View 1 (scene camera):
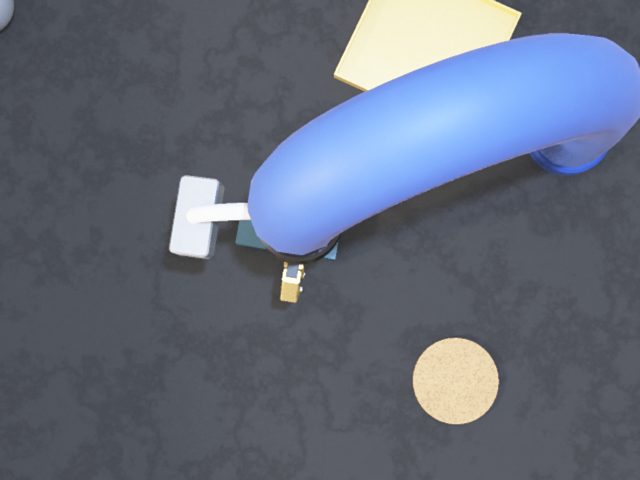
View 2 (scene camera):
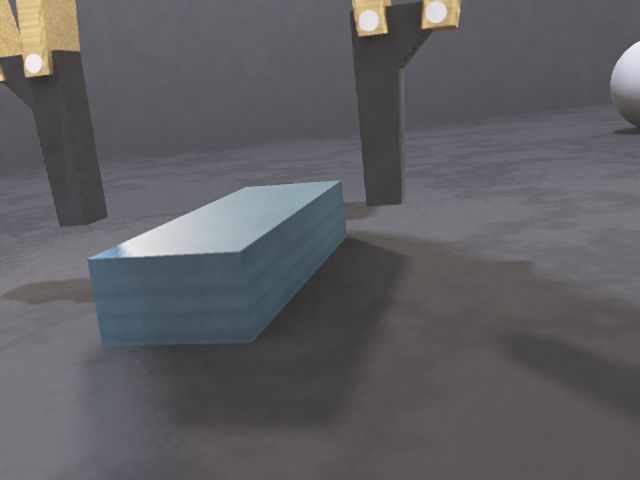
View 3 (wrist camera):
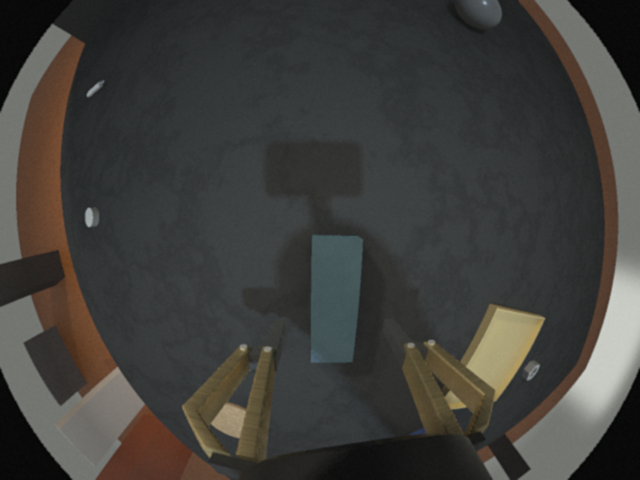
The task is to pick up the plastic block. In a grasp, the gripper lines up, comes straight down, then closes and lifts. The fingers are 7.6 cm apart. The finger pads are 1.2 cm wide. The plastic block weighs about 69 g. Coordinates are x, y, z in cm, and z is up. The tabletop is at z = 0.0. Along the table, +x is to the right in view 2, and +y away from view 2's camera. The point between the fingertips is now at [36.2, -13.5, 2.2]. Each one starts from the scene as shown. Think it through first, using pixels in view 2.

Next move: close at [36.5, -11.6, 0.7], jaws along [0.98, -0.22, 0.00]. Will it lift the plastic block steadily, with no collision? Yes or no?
Open fingertips: [133, 259] and [378, 247]
Their height above the table: 0.7 cm
Way in: clear.
The fingers overlap it by 1.3 cm from their tips.
Width at the pads: 3.5 cm
Once gripped, the pads press on it head-on.
Weight: about 69 g
Center of mass: [247, 244], 0.3 cm horizontally from the middle of where it's gripped
The pads can hold that.
Answer: Yes

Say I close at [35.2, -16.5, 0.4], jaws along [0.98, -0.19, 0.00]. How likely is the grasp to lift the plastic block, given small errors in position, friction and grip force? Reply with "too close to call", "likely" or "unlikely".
Open fingertips: [28, 325] and [341, 313]
Their height above the table: 0.4 cm
Way in: clear.
The fingers overlap it by 1.6 cm from their tips.
Width at the pads: 3.6 cm
Once gripped, the pads press on it head-on.
Weight: about 69 g
Center of mass: [247, 244], 4.9 cm horizontally from the middle of where it's gripped
The pads can hold that.
Answer: likely

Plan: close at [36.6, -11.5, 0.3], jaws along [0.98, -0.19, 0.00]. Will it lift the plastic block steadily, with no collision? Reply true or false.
Open fingertips: [139, 269] and [385, 256]
Their height above the table: 0.3 cm
Way in: clear.
The fingers overlap it by 1.7 cm from their tips.
Width at the pads: 3.5 cm
Once gripped, the pads press on it head-on.
Weight: about 69 g
Center of mass: [247, 244], 0.5 cm horizontally from the middle of where it's gripped
The pads can hold that.
Answer: true

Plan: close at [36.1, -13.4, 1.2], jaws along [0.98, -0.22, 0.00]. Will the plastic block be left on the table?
Open fingertips: [100, 257] and [368, 243]
Their height above the table: 1.2 cm
Way in: clear.
The fingers overlap it by 0.8 cm from their tips.
Width at the pads: 3.5 cm
Once gripped, the pads press on it head-on.
Weight: about 69 g
Center of mass: [247, 244], 1.5 cm horizontally from the middle of where it's gripped
The pads can hold that.
Answer: No

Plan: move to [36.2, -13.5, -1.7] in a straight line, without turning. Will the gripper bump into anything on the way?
Path of the gripper's tip: [227, 212] to [245, 351]
Height above the table: 2.2 cm to -1.7 cm
After 2.3 cm, a finger hits the table at [412, 282].
Answer: Yes.

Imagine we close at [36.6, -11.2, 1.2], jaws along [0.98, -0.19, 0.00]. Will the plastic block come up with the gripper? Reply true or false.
Open fingertips: [136, 240] and [380, 224]
Their height above the table: 1.2 cm
Way in: clear.
The fingers overlap it by 0.8 cm from their tips.
Width at the pads: 3.5 cm
Once gripped, the pads press on it head-on.
Weight: about 69 g
Center of mass: [247, 244], 0.7 cm horizontally from the middle of where it's gripped
The pads can hold that.
Answer: true

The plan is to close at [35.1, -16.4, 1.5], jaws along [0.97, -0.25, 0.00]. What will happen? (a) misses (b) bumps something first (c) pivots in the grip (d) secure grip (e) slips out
Open fingertips: [21, 276] and [326, 265]
Their height above the table: 1.5 cm
Way in: clear.
The fingers overlap it by 0.5 cm from their tips.
Width at the pads: 3.5 cm
Once gripped, the pads press on it head-on.
Weight: about 69 g
Center of mass: [247, 244], 4.6 cm horizontally from the middle of where it's gripped
The pads can hold that.
Answer: d

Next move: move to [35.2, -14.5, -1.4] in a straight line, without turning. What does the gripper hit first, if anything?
Path of the gripper's tip: [227, 212] to [199, 361]
Height above the table: 2.2 cm to -1.4 cm
After 2.5 cm, a finger hits the table at [388, 291].
Answer: The table
